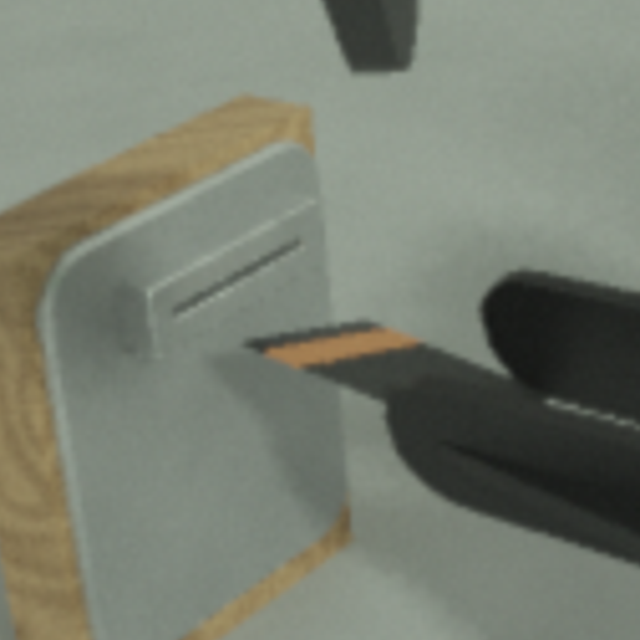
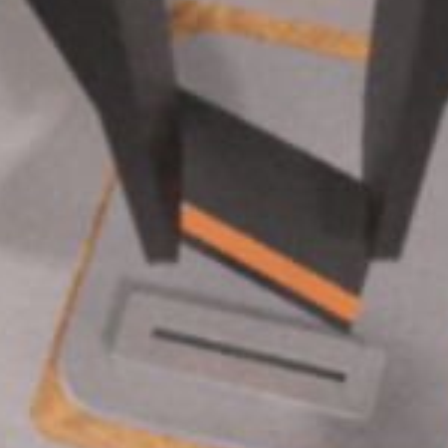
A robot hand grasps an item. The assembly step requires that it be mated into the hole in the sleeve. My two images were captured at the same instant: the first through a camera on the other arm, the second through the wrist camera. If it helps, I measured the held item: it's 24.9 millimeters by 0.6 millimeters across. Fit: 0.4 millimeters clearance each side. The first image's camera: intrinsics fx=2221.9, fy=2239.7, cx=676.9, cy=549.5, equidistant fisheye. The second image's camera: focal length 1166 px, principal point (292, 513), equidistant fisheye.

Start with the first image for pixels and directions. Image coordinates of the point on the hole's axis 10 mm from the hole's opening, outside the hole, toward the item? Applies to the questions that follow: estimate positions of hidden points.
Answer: (298, 291)
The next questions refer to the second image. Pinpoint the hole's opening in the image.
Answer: (247, 353)
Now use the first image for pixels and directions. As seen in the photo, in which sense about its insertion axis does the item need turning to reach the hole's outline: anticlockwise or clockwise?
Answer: anticlockwise
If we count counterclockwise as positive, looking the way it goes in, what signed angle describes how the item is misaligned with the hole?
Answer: -16°
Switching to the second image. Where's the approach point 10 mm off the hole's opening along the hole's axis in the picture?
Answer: (245, 326)
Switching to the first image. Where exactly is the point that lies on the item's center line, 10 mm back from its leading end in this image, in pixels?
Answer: (364, 355)
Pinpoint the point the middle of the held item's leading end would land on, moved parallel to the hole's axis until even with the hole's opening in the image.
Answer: (243, 315)
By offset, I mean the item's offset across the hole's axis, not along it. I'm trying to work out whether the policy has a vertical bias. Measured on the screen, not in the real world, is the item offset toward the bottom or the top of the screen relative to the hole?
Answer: Bottom
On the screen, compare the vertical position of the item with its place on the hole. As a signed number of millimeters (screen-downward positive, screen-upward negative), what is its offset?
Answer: +4.8 mm
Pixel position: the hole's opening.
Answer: (240, 276)
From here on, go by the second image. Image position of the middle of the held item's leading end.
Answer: (259, 283)
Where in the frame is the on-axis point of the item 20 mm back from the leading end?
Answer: (268, 200)
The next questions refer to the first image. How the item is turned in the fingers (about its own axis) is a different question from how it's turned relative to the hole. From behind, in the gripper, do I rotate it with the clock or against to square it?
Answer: against
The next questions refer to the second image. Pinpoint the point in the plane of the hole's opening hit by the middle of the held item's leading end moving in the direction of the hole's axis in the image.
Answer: (260, 315)
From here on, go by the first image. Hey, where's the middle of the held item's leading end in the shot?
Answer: (306, 331)
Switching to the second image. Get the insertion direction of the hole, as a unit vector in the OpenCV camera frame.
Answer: [-0.01, 0.18, 0.98]
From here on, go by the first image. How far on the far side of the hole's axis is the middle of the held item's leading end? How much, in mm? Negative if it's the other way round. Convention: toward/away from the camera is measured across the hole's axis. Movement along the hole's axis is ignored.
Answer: 2.6
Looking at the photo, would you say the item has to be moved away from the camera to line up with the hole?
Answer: No
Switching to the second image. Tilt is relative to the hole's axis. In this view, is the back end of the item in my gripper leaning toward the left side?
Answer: No
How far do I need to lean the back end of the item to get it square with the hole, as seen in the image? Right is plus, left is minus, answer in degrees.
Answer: -4°
